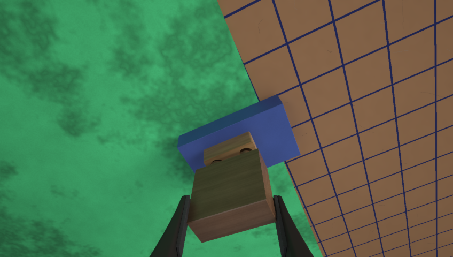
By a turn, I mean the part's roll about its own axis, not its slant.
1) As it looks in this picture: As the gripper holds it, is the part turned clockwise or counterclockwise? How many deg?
counterclockwise, 23 degrees

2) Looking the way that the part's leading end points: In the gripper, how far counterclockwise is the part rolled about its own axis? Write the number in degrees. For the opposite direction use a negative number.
23

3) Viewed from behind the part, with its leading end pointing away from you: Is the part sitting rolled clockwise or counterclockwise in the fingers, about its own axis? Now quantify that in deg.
counterclockwise, 23 degrees

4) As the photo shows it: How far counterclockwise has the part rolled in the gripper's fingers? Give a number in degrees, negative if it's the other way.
23
